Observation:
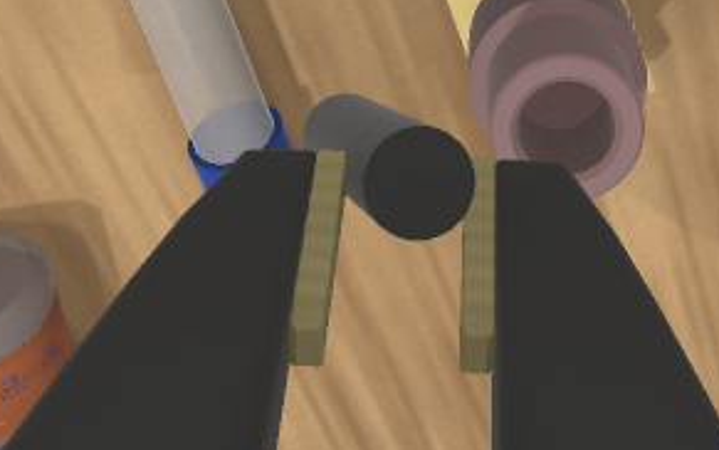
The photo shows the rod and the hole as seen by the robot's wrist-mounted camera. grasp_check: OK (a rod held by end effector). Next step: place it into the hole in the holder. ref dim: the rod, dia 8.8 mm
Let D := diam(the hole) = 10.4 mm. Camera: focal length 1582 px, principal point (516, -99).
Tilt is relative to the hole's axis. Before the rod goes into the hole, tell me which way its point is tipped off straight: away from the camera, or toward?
Away
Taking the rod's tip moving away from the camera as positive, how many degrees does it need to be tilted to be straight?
-15°
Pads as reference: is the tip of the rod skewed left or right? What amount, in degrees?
11° left
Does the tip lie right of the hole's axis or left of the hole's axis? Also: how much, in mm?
23 mm left
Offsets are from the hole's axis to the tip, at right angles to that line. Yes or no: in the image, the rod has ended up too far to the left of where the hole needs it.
Yes
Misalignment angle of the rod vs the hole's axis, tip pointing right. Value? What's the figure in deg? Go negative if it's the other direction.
-12
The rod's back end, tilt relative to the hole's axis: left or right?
Right
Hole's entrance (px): (567, 130)
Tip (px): (345, 136)
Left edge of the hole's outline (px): (517, 129)
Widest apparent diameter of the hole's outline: 99 px
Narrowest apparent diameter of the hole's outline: 94 px
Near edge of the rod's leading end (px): (344, 93)
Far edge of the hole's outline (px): (565, 177)
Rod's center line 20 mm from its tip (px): (375, 155)
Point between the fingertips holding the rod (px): (406, 171)
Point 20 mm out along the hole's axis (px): (580, 204)
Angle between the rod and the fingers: 33°
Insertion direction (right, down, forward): [-0.03, -0.20, 0.98]
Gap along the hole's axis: 2 mm
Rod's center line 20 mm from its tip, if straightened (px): (329, 212)
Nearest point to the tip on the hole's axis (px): (568, 135)
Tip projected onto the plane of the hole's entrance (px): (346, 131)
